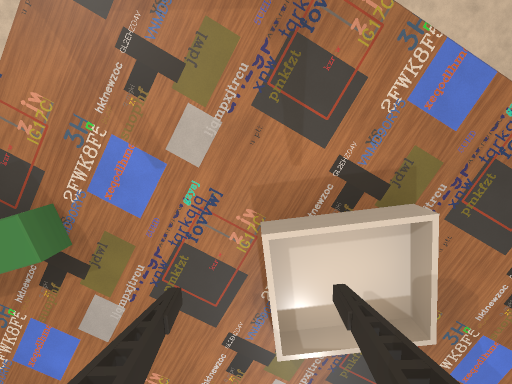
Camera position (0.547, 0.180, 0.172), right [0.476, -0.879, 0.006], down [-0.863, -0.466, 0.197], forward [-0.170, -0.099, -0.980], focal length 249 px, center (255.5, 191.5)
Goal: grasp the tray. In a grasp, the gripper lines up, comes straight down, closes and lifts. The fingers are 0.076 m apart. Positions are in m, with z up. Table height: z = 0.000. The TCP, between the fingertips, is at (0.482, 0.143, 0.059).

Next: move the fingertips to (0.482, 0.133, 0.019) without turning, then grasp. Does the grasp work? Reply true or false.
true

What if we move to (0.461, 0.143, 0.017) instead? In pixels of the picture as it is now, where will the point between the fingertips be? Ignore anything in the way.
(242, 282)

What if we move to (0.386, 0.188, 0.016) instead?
(138, 336)

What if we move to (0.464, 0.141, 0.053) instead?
(245, 314)

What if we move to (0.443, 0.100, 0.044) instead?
(289, 359)
